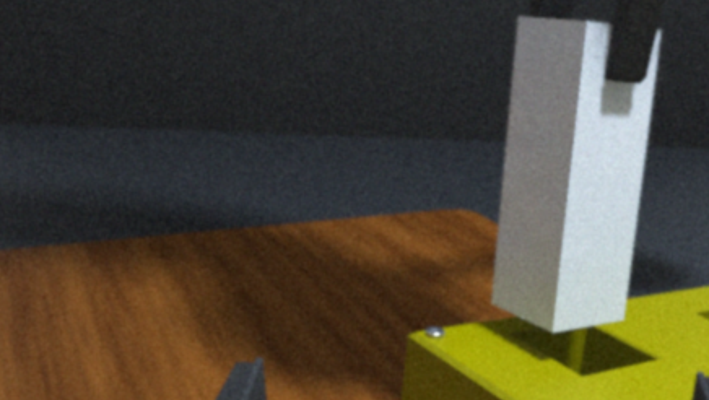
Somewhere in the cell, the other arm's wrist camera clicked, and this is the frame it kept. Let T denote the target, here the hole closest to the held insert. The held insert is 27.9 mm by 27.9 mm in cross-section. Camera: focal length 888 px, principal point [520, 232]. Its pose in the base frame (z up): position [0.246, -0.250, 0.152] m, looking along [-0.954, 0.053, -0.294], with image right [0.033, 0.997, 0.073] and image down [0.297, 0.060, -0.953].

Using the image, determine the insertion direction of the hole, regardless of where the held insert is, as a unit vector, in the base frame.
[0.04, -0.06, -1.00]
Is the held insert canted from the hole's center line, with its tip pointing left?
no
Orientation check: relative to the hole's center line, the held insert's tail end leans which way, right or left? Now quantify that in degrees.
left, 2.0 deg
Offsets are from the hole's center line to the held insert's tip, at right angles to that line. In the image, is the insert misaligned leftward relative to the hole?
Yes
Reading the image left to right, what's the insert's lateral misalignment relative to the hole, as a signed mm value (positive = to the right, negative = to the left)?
-9.8 mm
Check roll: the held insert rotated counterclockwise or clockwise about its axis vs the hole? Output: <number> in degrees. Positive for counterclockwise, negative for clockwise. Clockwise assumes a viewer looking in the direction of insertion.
0.0
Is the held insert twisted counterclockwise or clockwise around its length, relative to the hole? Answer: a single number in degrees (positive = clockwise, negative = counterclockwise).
0.0
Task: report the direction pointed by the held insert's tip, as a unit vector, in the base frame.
[0.08, -0.03, -1.00]
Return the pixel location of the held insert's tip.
[557, 311]
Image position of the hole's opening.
[585, 346]
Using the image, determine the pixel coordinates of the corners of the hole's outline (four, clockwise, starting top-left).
[511, 334], [587, 321], [659, 358], [582, 375]
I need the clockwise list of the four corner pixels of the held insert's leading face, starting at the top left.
[491, 303], [560, 293], [623, 320], [552, 332]
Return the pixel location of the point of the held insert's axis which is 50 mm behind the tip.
[575, 144]
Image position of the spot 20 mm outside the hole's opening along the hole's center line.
[595, 282]
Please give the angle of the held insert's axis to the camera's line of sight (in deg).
72.8 deg
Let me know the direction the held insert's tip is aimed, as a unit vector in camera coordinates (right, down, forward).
[-0.10, 0.97, 0.21]
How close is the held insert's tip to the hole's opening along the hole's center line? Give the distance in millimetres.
9.0 mm
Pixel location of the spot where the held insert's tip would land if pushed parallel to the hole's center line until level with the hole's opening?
[552, 339]
